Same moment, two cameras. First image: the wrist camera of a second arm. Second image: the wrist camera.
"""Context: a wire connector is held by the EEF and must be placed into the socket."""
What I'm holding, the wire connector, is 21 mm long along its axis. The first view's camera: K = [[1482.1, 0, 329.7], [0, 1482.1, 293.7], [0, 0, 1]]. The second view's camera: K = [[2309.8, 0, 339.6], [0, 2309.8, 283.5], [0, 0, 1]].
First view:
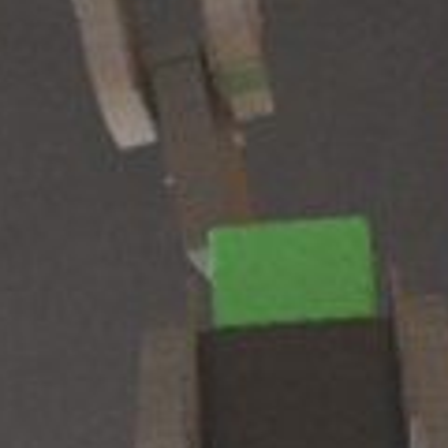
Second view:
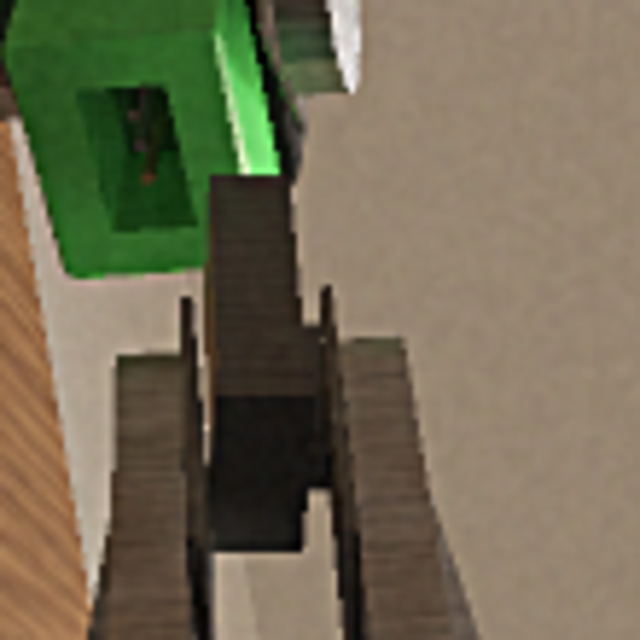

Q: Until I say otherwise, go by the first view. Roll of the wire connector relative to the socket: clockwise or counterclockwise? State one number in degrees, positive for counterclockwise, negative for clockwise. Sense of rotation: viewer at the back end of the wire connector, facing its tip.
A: -12
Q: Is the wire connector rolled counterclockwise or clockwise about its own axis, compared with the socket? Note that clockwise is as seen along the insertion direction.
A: Clockwise
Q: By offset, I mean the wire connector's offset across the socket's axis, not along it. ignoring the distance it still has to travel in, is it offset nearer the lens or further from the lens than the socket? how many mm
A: further from the lens, 5.3 mm
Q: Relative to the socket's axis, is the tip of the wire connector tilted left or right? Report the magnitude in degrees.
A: Right, 8°
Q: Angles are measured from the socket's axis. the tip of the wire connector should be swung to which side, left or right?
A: left
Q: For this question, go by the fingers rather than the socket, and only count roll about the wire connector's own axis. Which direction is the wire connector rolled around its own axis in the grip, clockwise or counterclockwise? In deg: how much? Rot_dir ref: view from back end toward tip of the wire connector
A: Clockwise, 6°
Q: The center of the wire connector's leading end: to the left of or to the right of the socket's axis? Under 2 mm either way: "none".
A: Left
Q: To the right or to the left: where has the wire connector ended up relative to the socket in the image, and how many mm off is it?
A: To the left, 6.1 mm
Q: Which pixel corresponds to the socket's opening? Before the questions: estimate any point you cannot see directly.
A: [291, 262]
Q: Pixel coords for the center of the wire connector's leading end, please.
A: [225, 264]
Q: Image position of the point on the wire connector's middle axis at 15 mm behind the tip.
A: [198, 126]
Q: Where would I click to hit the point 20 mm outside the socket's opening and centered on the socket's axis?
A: [277, 70]
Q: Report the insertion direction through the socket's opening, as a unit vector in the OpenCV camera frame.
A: [0.08, 0.93, -0.36]
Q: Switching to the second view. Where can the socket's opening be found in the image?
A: [137, 160]
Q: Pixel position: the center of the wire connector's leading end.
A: [245, 240]
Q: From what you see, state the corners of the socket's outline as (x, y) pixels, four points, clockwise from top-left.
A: [74, 91], [165, 83], [198, 226], [111, 233]
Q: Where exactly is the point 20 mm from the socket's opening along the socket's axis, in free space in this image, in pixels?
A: [92, 374]
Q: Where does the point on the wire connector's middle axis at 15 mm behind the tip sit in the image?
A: [255, 398]
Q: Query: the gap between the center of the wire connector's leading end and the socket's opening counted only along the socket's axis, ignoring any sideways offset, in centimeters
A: 0.23 cm
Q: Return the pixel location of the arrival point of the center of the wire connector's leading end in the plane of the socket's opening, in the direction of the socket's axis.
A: [248, 217]
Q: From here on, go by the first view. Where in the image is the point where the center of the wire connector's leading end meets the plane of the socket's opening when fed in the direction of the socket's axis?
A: [227, 287]
